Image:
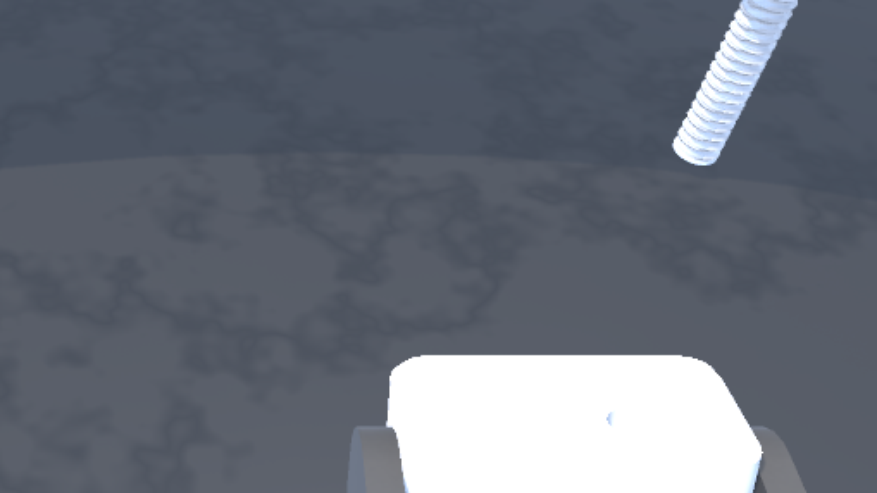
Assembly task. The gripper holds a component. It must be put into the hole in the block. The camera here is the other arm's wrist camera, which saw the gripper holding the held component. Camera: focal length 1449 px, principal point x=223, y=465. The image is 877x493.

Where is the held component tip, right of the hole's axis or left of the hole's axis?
Right
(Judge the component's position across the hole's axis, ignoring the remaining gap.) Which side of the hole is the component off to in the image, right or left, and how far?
Right, 1 mm
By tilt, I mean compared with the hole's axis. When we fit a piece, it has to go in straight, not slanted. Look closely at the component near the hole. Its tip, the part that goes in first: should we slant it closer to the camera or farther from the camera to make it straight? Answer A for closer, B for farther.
A
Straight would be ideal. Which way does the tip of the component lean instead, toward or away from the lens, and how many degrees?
Away from the lens, 12°
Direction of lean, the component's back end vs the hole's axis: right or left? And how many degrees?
14 degrees right
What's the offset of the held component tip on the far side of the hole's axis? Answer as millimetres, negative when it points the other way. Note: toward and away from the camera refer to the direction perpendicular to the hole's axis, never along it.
-3
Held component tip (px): x=694, y=152
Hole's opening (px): x=632, y=421
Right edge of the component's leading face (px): x=716, y=159
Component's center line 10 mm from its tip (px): x=745, y=49
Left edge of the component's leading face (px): x=672, y=144
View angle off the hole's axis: 60 degrees
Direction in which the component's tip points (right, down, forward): [-0.16, 0.65, 0.74]
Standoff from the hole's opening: 28 mm
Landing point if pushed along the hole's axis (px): x=641, y=438
